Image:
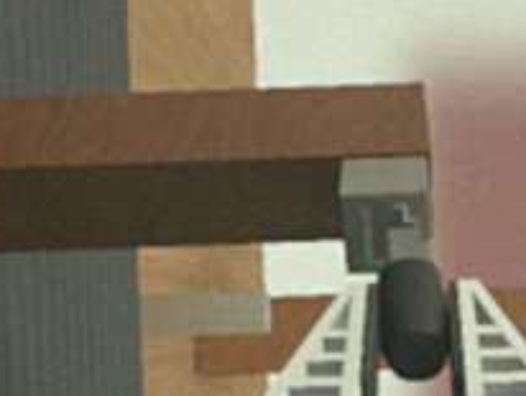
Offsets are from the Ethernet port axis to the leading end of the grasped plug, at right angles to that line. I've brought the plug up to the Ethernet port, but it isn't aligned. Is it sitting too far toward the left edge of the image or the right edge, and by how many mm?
The right edge, 4 mm
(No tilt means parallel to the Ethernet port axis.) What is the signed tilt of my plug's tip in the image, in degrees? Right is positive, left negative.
-2°
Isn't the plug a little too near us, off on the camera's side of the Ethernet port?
No
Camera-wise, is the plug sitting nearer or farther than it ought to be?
farther
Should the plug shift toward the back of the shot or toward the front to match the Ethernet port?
Toward the front
